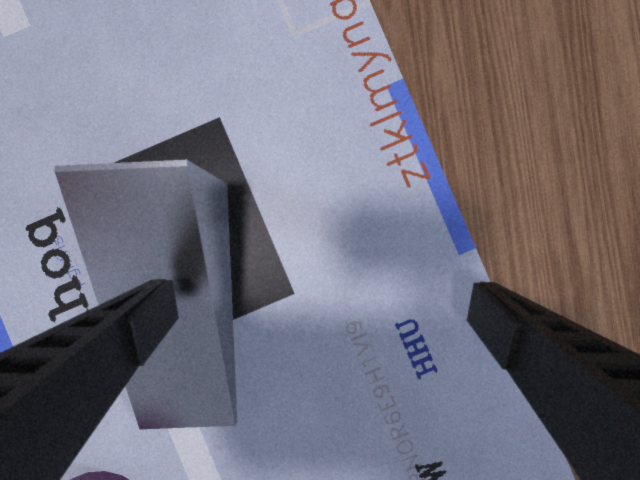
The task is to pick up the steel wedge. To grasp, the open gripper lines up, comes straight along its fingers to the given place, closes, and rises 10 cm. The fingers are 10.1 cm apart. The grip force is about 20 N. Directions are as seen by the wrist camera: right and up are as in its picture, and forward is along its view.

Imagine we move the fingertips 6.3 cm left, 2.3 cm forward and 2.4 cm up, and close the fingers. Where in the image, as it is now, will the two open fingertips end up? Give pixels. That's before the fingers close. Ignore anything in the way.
(51, 232) and (292, 234)

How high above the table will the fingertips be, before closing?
1.2 cm

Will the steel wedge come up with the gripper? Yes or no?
Yes
